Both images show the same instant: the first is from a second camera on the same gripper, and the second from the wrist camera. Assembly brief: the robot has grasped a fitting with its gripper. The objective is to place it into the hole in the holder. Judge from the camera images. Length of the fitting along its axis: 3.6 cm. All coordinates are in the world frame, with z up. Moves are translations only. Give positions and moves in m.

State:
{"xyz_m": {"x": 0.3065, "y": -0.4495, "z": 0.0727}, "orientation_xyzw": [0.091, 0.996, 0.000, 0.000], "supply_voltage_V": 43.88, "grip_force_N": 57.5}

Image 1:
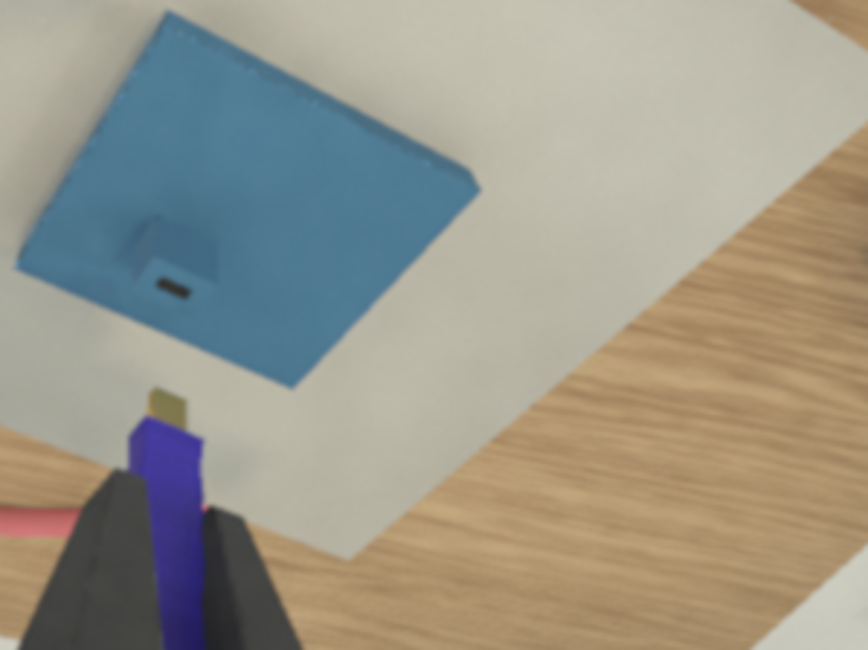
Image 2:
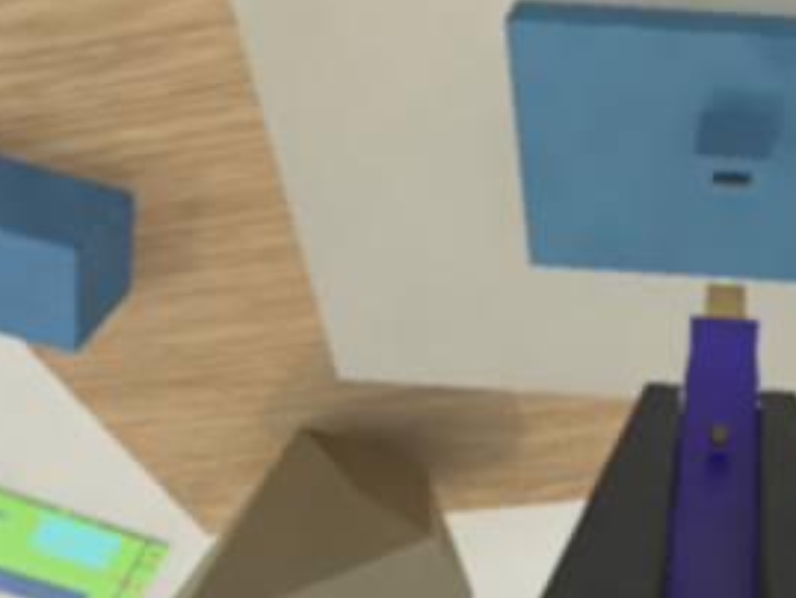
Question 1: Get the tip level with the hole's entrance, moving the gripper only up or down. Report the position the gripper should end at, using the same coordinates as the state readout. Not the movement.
{"x": 0.3065, "y": -0.4495, "z": 0.0546}
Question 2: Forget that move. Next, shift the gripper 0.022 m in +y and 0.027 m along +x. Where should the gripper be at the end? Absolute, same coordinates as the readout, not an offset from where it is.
{"x": 0.3335, "y": -0.4275, "z": 0.0727}
